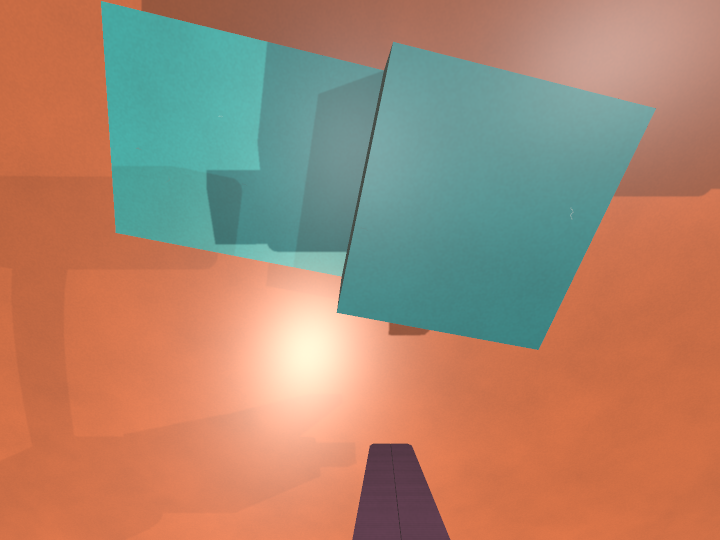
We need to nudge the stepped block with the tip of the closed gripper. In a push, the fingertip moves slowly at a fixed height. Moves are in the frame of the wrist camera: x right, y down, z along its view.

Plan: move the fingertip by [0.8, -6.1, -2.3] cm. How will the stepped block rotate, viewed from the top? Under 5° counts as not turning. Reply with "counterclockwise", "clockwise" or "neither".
counterclockwise
